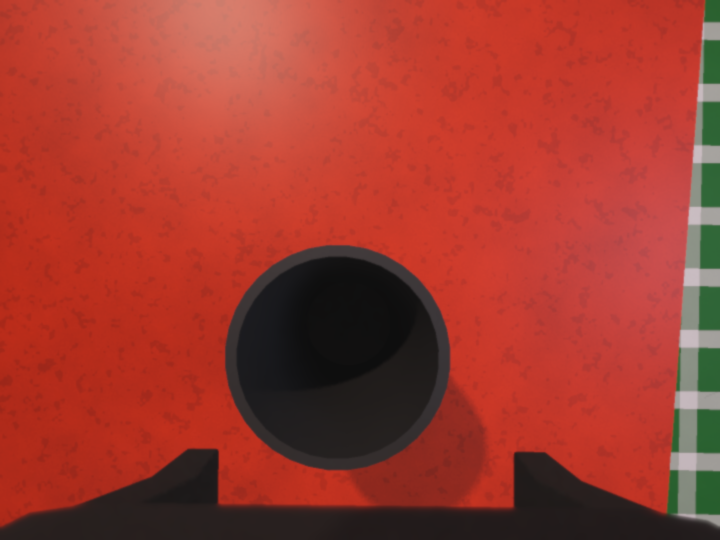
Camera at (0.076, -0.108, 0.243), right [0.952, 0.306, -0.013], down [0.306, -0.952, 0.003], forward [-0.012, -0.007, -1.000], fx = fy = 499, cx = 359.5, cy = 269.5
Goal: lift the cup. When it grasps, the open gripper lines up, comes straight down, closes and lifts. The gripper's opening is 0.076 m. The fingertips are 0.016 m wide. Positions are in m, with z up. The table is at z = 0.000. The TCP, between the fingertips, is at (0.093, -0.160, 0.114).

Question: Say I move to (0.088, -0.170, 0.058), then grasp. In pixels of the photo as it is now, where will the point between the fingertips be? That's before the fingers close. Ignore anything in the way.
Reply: (347, 437)

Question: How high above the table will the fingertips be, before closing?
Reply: 0.058 m

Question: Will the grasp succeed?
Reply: No.

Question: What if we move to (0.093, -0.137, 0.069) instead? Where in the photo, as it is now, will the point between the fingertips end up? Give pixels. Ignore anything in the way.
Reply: (386, 361)

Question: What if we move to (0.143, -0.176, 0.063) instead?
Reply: (486, 505)

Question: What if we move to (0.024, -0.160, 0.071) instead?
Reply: (176, 366)

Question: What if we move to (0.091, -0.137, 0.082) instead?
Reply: (384, 369)

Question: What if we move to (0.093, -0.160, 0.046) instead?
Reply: (365, 407)

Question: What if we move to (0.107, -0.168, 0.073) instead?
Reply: (399, 465)

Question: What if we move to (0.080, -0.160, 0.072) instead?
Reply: (330, 417)
